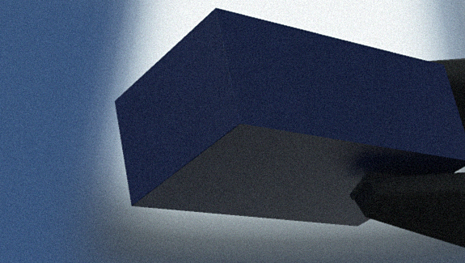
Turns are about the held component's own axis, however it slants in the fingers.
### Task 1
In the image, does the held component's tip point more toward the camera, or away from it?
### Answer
Toward

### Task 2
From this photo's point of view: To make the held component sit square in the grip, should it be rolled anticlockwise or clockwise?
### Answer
Anticlockwise
